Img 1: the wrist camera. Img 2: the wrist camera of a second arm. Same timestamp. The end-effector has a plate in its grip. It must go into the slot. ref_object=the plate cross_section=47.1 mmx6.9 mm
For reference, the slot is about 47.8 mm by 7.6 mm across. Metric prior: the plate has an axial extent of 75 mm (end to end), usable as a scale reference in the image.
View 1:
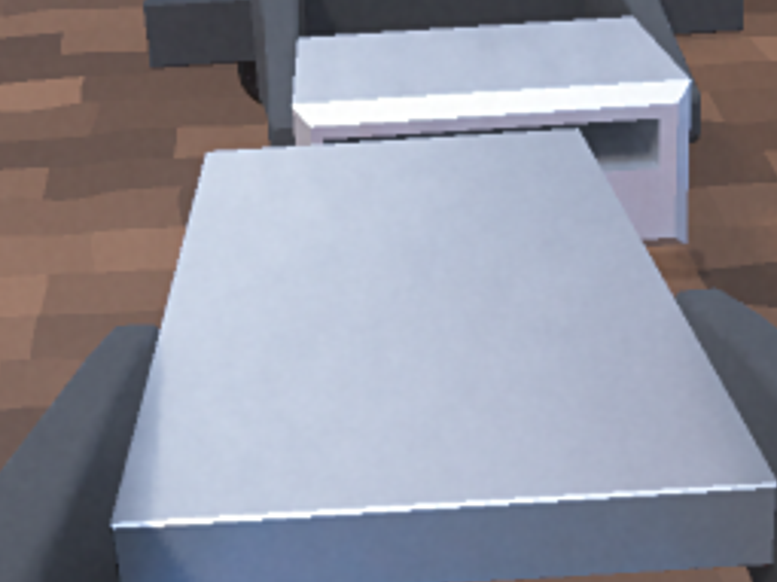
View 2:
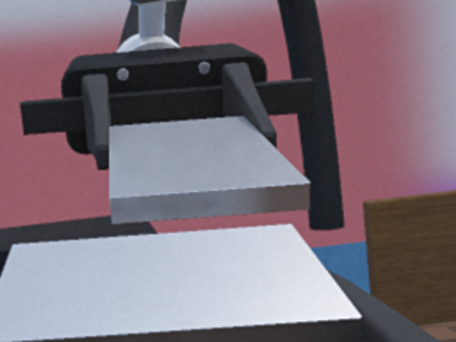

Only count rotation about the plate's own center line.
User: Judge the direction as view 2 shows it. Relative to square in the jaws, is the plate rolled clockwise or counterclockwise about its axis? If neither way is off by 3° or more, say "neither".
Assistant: neither

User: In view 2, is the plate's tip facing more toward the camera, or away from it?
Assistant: Toward
